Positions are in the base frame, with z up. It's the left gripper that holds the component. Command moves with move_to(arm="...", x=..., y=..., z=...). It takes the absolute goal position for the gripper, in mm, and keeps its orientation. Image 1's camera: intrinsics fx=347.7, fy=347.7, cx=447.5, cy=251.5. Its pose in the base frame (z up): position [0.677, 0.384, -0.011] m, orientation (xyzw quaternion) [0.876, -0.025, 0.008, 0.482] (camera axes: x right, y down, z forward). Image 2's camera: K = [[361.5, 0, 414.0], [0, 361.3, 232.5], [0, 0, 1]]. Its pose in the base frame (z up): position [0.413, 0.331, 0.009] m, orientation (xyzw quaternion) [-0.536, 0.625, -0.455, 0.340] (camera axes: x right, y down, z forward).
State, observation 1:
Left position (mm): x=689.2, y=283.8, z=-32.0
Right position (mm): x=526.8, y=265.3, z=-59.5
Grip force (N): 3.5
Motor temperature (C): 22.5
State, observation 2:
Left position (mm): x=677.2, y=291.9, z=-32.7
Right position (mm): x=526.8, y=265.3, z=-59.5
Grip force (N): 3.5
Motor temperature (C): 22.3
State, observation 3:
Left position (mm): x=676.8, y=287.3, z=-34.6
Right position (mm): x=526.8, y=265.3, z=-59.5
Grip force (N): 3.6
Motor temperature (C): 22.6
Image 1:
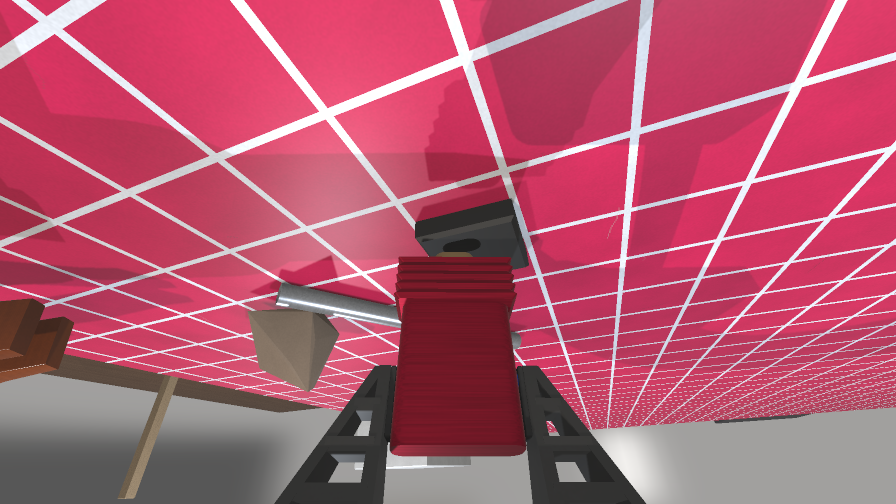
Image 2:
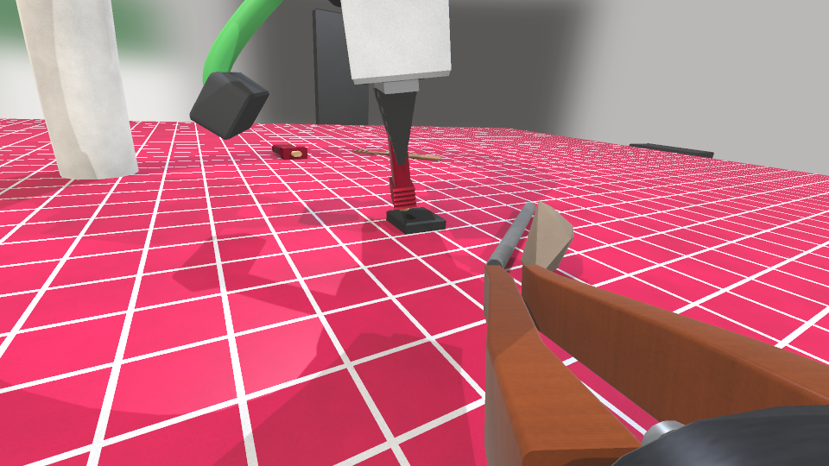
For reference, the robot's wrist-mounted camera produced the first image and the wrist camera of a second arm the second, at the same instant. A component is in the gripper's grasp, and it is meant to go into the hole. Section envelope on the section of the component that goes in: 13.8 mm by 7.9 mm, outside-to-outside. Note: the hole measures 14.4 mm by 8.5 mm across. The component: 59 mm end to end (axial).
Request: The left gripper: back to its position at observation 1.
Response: move_to(arm="left", x=689.2, y=283.8, z=-32.0)
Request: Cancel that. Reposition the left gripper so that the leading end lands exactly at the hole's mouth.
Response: move_to(arm="left", x=679.9, y=282.5, z=-42.7)
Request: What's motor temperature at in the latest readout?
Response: 22.6 C
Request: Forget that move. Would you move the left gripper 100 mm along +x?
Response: move_to(arm="left", x=776.8, y=287.3, z=-34.6)
